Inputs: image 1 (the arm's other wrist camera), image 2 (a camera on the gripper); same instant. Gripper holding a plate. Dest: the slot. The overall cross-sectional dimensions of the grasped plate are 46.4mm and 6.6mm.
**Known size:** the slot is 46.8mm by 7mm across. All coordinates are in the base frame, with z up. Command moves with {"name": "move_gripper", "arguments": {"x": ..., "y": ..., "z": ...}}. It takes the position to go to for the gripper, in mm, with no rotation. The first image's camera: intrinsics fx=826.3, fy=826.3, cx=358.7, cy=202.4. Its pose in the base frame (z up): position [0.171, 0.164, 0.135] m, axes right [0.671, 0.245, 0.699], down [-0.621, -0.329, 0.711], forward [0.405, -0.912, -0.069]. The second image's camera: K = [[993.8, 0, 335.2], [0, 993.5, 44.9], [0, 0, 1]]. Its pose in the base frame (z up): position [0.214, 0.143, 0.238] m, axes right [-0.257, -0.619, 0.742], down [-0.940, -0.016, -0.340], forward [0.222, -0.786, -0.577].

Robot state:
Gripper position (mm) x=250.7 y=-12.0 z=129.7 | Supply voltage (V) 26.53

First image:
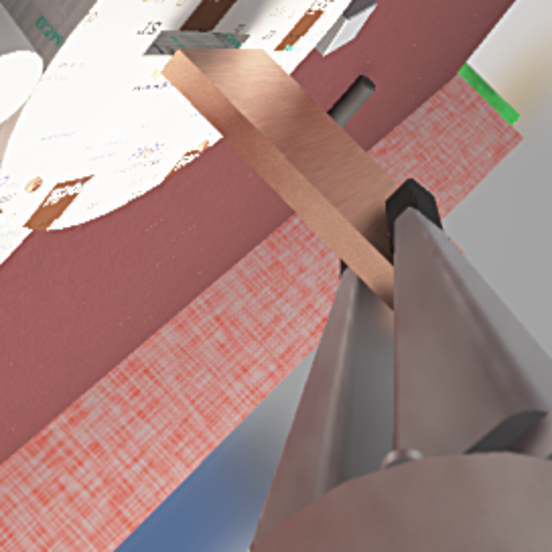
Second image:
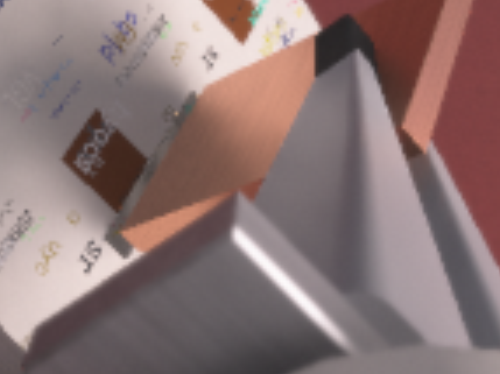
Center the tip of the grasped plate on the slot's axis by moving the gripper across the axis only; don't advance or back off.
{"name": "move_gripper", "arguments": {"x": 250.7, "y": -12.1, "z": 129.7}}
